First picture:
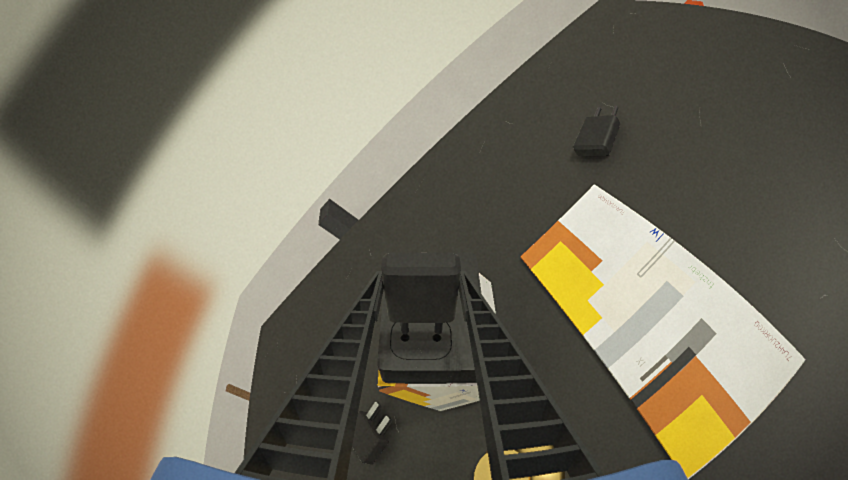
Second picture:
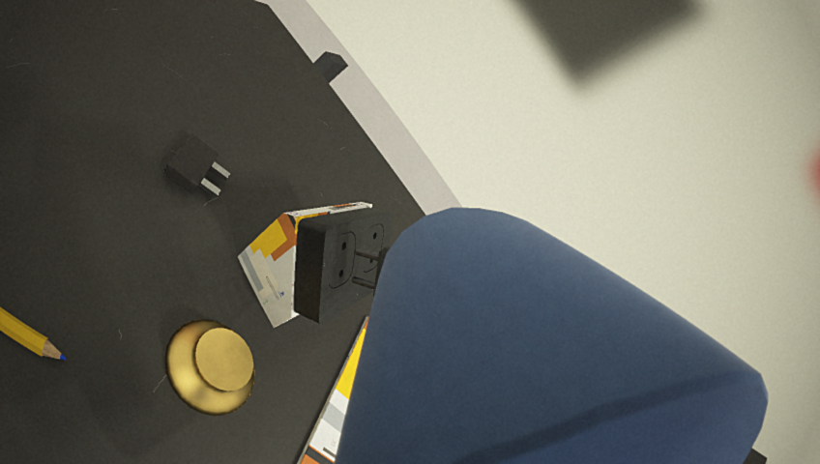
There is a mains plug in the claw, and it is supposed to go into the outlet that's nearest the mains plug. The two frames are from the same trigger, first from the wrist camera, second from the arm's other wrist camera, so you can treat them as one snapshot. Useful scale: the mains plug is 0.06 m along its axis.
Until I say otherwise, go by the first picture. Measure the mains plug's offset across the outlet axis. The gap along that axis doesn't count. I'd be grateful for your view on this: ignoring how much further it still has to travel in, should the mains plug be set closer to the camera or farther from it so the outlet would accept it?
farther
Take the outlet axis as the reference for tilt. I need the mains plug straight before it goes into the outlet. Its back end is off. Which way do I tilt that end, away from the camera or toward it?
Toward the camera.
